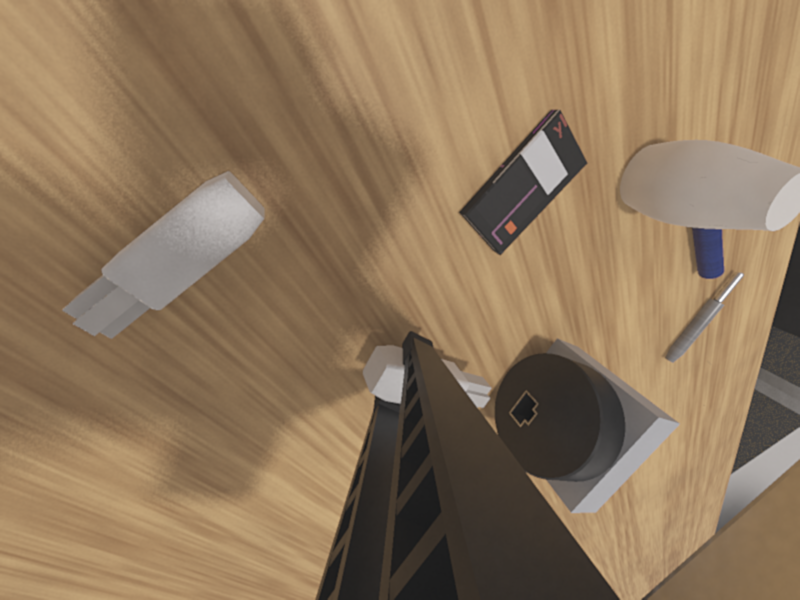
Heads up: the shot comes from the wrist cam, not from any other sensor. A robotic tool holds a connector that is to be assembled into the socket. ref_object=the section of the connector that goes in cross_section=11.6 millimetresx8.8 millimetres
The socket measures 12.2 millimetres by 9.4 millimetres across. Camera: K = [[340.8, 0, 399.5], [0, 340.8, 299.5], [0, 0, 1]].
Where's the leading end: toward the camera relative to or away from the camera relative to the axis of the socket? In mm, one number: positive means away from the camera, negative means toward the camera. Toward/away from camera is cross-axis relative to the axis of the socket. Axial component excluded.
3
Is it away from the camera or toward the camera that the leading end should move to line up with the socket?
Toward
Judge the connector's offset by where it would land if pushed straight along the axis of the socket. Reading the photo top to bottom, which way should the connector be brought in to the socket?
Toward the bottom
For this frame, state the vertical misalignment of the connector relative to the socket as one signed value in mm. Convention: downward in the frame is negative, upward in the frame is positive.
+2 mm
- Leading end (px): [479, 393]
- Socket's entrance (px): [523, 408]
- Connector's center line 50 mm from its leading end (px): [374, 368]
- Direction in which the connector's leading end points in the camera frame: [0.82, 0.30, 0.49]
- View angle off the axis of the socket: 37.5°
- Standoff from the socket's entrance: 24 mm
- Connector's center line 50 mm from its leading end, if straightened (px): [374, 368]
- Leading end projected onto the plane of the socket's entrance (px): [518, 402]
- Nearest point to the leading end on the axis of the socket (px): [484, 399]
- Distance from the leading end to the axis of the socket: 4 mm
